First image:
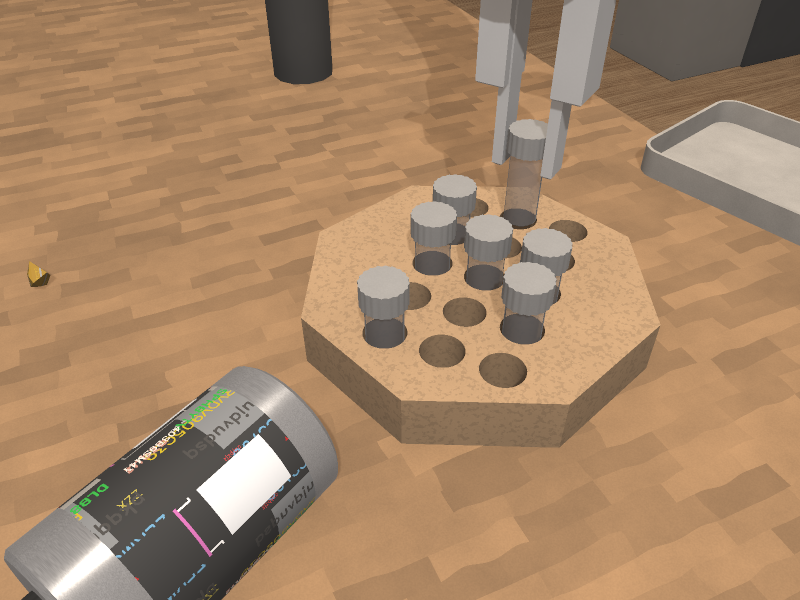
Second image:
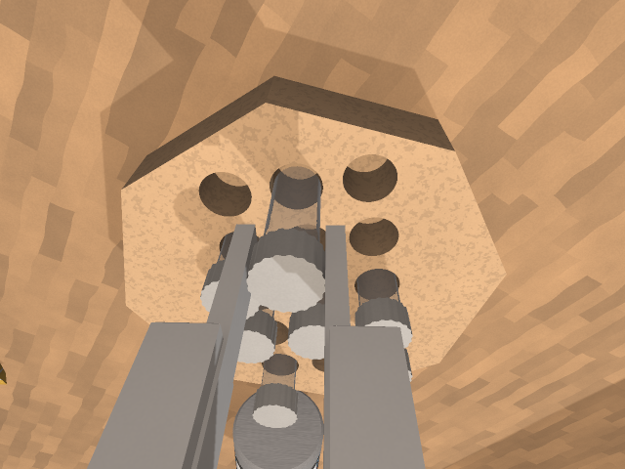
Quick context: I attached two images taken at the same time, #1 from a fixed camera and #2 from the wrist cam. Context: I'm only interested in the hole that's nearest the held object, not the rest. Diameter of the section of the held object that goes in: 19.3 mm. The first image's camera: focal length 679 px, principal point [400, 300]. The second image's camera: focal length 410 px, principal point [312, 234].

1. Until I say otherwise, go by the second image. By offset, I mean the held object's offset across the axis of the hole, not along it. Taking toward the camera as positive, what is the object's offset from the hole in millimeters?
1 mm
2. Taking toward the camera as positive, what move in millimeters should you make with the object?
-1 mm
